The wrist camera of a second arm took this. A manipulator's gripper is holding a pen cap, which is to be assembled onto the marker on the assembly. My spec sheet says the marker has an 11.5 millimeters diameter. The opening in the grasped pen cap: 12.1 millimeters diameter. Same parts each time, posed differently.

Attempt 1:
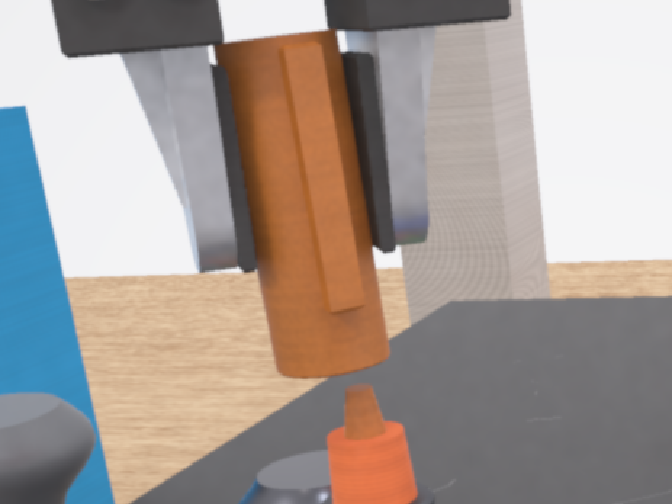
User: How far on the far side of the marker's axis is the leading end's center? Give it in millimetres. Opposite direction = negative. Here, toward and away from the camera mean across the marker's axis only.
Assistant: -0.4

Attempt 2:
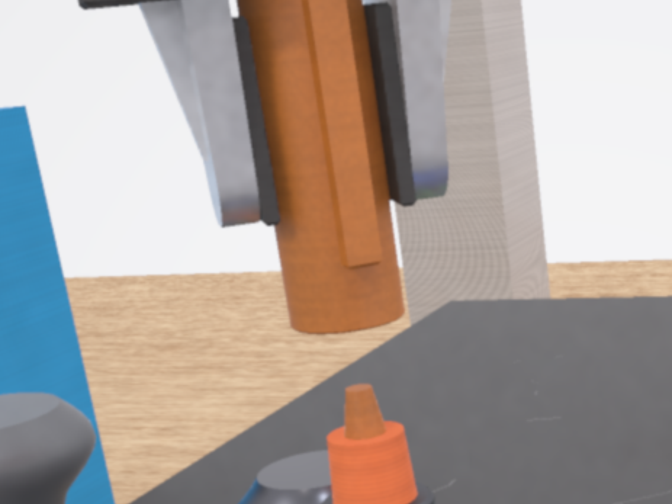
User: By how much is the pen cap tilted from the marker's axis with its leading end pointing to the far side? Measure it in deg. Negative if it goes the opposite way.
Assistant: 0
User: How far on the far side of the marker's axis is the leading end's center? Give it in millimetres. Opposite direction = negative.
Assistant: 0.0

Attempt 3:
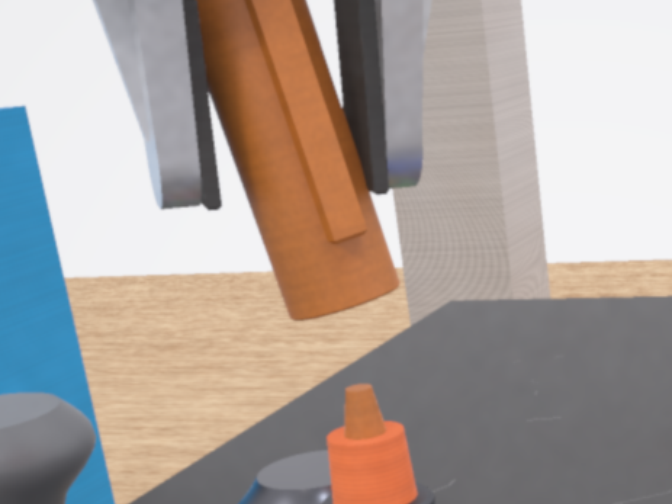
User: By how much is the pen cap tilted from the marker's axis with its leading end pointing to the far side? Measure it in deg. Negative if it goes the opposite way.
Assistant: -4
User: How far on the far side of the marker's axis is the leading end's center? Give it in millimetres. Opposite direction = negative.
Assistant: -0.2

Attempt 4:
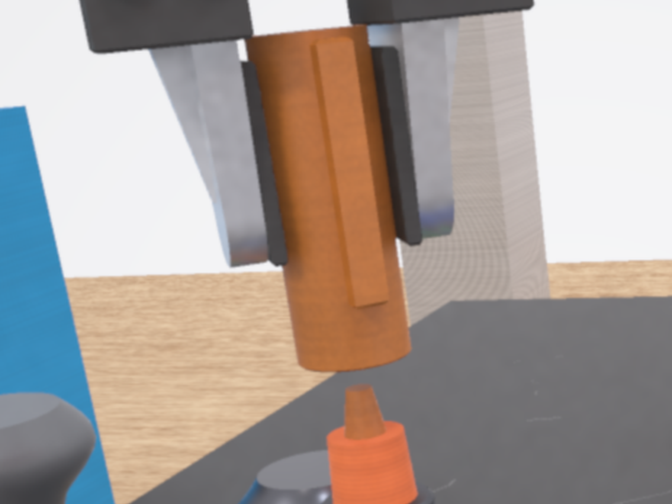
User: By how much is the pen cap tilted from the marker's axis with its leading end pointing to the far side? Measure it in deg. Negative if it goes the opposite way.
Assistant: 0
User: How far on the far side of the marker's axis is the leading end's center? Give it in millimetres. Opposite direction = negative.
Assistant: 0.0

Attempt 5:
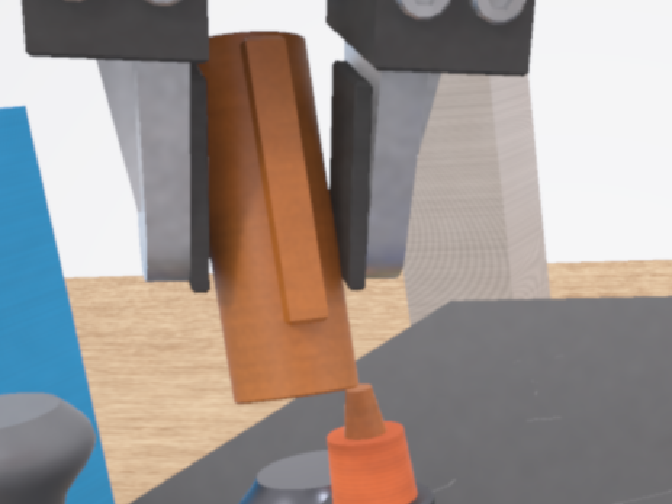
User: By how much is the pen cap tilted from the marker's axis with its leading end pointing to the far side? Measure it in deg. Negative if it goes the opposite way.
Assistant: -13
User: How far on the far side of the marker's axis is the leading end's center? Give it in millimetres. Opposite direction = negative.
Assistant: -15.5

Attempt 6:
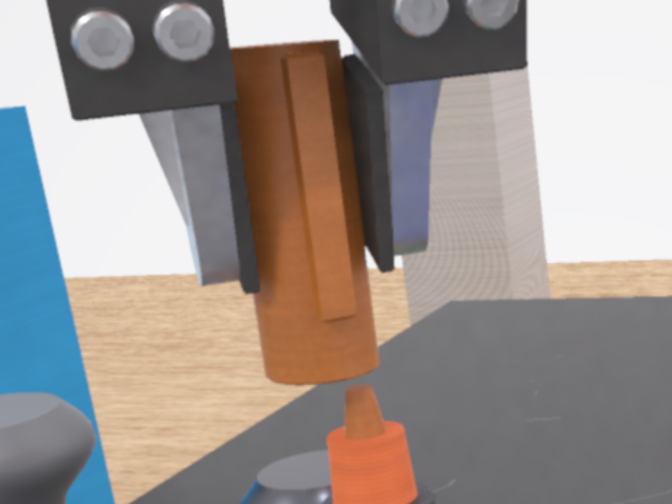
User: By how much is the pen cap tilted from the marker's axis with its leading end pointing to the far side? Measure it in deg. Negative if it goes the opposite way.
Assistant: 0
